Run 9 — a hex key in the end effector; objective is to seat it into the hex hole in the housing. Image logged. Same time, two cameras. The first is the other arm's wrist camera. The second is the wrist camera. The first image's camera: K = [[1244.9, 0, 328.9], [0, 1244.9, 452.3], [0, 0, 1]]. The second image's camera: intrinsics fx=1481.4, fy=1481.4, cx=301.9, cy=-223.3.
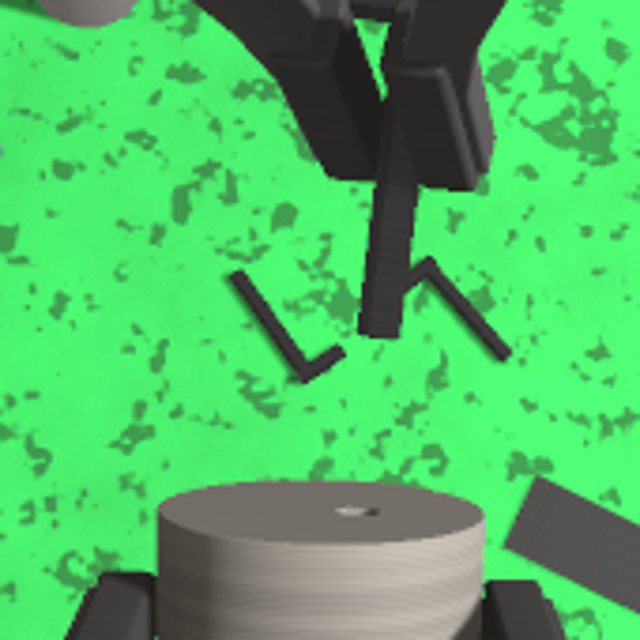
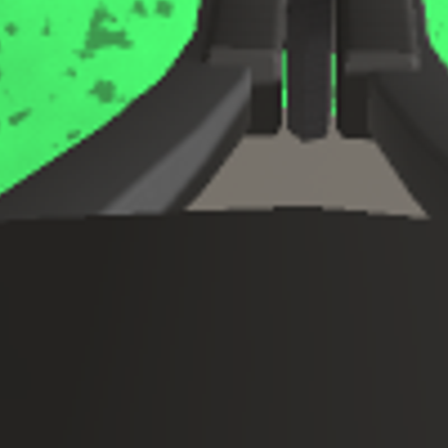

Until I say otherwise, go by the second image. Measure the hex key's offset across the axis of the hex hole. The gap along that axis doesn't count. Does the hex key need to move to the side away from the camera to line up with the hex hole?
No

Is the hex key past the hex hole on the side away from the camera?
Yes

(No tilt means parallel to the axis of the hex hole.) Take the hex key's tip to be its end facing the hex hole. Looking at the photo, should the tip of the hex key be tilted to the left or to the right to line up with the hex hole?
To the right.

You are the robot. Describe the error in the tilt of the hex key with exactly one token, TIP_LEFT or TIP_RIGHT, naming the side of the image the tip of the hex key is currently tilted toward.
TIP_LEFT

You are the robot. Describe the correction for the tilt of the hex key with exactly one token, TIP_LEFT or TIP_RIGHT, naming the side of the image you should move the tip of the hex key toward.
TIP_RIGHT

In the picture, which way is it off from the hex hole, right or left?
right
